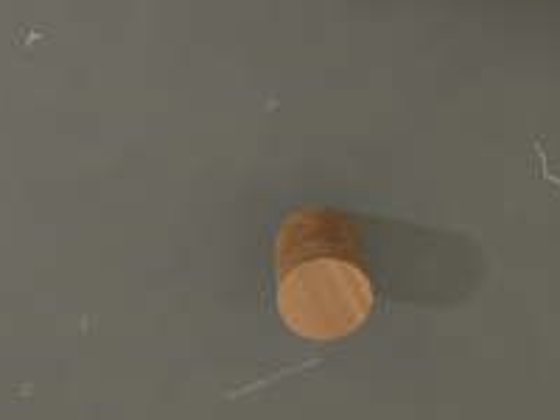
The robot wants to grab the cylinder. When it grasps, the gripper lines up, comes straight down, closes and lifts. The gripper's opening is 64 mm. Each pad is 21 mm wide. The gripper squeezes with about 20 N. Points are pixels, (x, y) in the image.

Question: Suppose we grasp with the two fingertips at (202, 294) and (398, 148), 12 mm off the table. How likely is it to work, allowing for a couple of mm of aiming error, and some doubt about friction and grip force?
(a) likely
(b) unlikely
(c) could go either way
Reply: c
